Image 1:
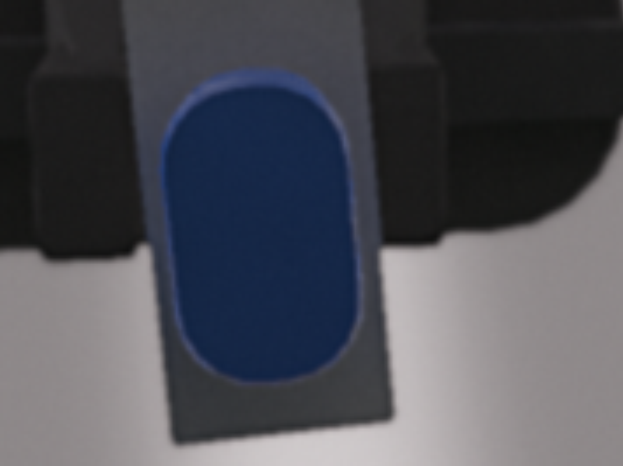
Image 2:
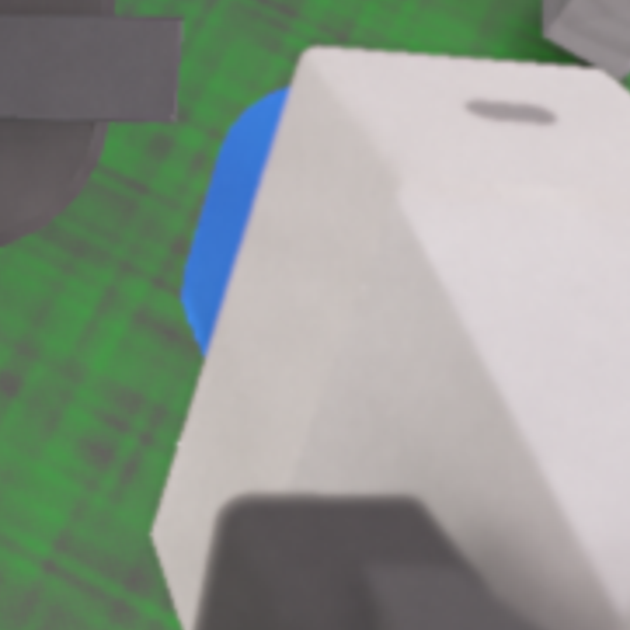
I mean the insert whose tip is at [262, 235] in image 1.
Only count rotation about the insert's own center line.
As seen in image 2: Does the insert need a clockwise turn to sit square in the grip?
No

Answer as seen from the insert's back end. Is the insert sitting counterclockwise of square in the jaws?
No

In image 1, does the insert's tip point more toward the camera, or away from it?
Toward
